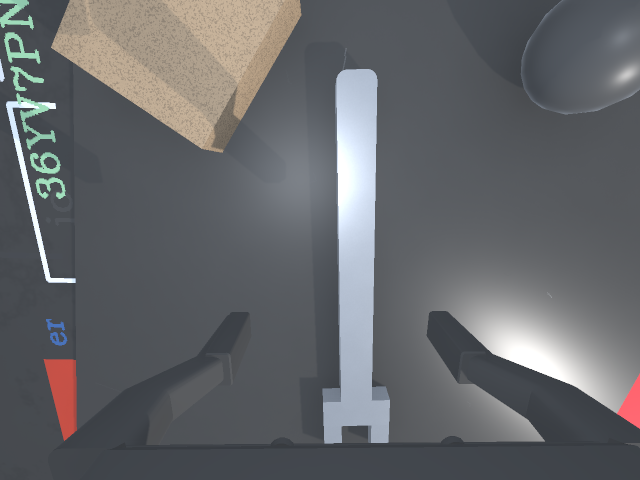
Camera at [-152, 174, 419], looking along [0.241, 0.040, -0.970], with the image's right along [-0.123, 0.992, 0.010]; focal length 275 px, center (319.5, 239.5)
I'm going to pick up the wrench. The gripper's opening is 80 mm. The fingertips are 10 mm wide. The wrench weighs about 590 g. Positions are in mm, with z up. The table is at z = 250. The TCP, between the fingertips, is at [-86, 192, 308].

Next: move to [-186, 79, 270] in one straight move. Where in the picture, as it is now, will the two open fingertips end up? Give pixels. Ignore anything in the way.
[45, 73] and [213, 74]

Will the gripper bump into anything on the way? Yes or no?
Yes

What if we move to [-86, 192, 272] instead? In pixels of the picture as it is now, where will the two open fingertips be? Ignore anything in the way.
[265, 291] and [403, 290]

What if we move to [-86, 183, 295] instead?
[239, 309] and [400, 308]

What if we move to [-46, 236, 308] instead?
[335, 406] and [496, 405]

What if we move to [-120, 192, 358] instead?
[211, 313] and [535, 311]

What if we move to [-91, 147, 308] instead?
[149, 305] and [330, 305]

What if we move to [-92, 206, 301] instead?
[285, 310] and [454, 309]

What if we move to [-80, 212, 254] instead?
[300, 292] and [423, 292]

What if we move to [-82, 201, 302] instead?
[271, 328] and [438, 327]
